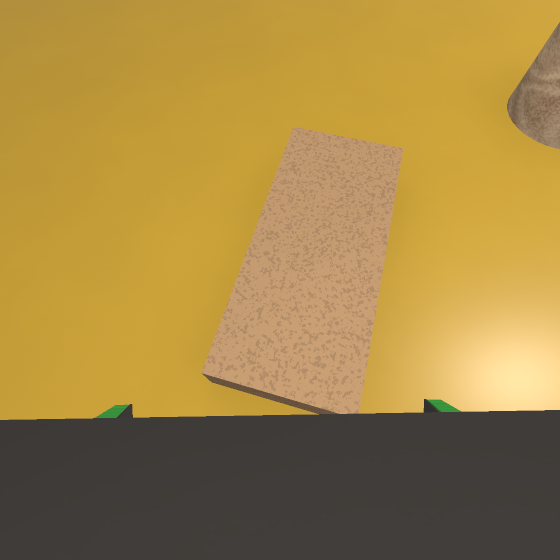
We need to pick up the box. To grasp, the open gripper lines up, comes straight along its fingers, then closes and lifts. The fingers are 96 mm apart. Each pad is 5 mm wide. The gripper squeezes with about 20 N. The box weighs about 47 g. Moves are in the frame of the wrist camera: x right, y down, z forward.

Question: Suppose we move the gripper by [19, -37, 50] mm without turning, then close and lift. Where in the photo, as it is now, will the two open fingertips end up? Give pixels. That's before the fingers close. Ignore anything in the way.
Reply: [218, 292] and [419, 290]

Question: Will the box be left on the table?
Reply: No
